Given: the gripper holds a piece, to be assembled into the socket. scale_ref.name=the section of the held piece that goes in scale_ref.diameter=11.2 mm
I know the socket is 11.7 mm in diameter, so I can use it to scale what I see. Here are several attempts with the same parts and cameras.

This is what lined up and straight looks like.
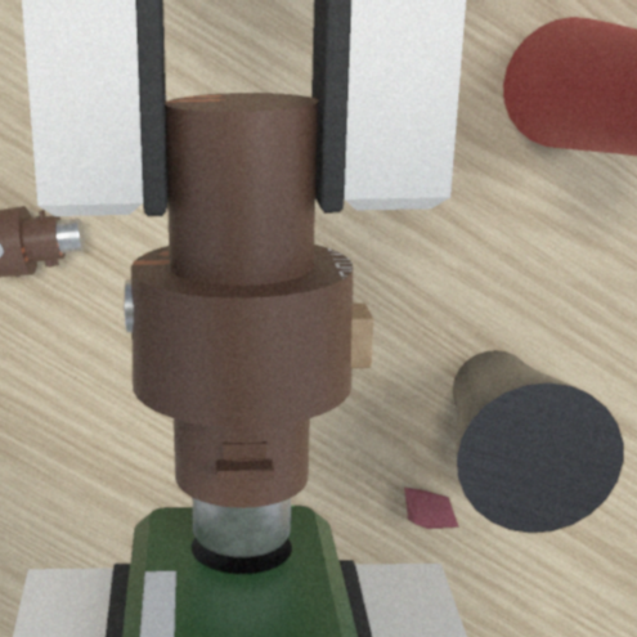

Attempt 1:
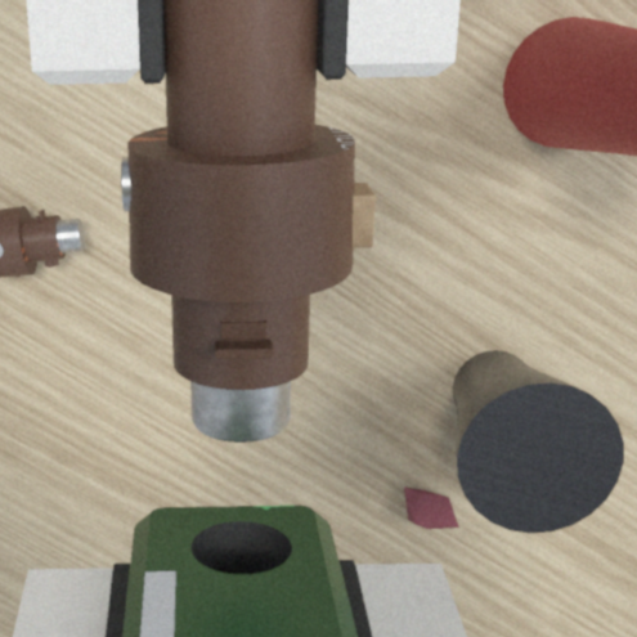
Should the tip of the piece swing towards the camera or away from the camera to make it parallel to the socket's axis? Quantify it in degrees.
towards, 2 degrees

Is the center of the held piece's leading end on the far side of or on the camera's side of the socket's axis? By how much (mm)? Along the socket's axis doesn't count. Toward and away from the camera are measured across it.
far side, 4.0 mm

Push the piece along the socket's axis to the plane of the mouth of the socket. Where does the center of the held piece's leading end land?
[240, 529]

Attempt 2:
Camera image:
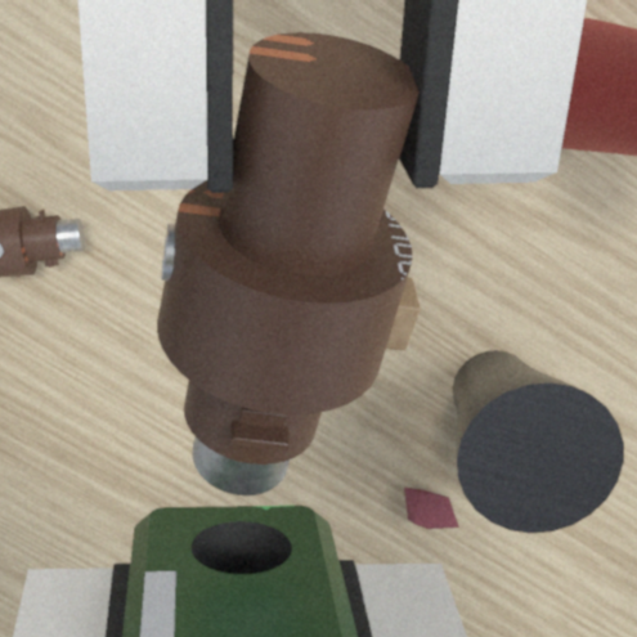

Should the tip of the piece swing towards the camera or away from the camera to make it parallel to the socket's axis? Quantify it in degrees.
towards, 18 degrees

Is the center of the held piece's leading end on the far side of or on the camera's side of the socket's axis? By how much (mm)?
far side, 3.9 mm

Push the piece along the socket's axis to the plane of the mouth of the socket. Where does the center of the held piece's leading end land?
[239, 529]

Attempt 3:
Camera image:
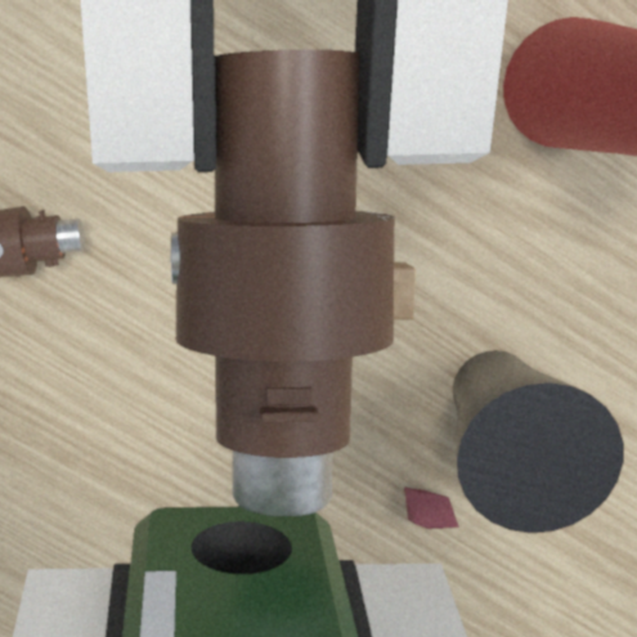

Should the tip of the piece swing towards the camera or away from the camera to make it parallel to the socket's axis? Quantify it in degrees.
away, 9 degrees

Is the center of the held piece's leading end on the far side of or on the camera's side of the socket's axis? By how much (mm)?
far side, 0.4 mm

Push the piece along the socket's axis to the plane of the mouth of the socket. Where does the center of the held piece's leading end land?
[281, 545]
